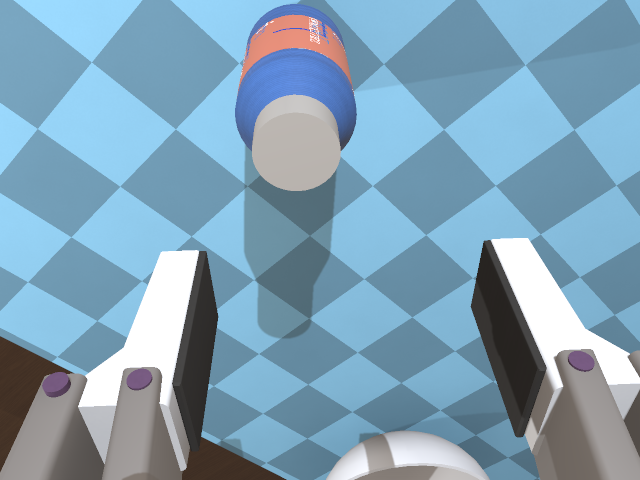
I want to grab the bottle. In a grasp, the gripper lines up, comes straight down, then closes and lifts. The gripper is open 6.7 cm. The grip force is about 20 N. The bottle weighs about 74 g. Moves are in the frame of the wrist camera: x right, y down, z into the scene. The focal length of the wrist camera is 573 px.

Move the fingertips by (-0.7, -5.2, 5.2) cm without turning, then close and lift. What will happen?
It's held firmly, and lifts cleanly.

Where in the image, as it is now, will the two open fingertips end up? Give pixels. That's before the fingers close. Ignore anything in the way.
(219, 122) and (413, 116)
